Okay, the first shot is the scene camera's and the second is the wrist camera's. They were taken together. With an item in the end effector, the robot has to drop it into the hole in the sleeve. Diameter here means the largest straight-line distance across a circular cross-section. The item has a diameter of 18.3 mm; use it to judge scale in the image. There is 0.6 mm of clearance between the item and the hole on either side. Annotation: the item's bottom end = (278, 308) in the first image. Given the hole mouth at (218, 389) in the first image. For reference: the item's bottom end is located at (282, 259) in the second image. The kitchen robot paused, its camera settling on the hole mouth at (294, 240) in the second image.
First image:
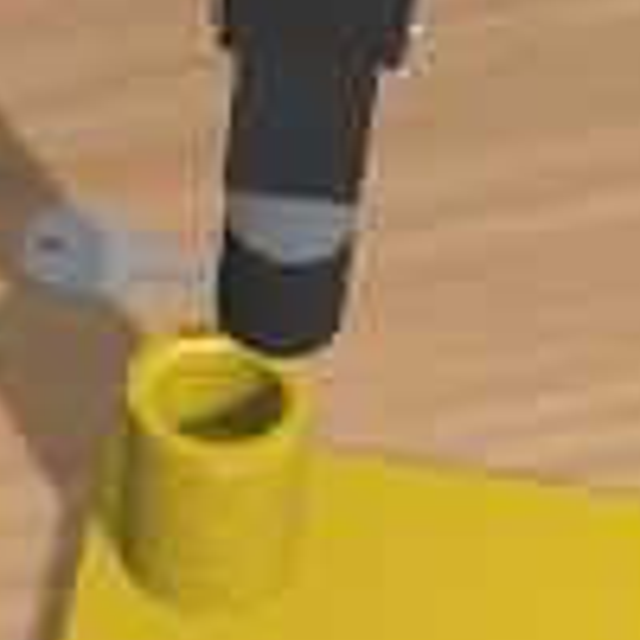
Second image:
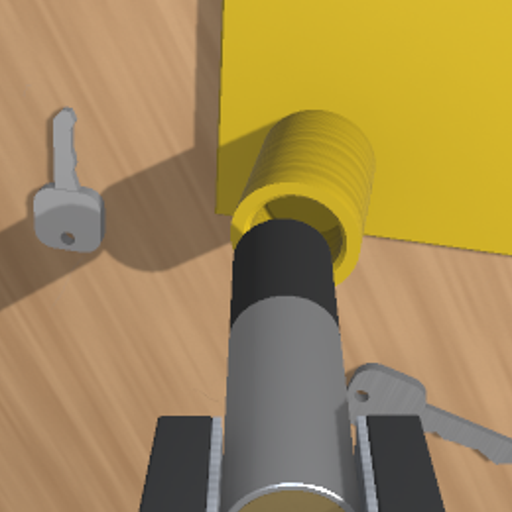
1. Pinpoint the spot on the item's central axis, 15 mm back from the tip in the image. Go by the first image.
(286, 248)
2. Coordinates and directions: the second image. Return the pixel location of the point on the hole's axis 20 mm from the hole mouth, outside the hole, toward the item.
(277, 297)
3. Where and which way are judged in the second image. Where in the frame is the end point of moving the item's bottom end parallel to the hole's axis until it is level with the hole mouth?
(298, 208)
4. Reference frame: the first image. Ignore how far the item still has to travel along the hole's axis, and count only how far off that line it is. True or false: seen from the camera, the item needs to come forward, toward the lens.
False
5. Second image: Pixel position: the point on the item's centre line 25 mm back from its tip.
(284, 343)
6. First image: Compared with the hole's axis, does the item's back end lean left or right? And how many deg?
1° right
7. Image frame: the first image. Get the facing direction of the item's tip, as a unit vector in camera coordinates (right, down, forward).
[0.06, 0.65, 0.76]
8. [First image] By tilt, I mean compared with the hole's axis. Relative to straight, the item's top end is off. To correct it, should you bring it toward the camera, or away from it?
away
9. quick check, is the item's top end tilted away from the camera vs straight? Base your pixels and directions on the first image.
no
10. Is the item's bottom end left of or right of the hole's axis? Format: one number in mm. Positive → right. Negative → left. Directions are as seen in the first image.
7.6
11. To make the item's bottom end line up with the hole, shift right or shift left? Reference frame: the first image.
Left
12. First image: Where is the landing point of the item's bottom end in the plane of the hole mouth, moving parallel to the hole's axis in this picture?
(270, 398)
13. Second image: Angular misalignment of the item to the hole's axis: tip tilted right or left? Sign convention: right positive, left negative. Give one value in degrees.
-10
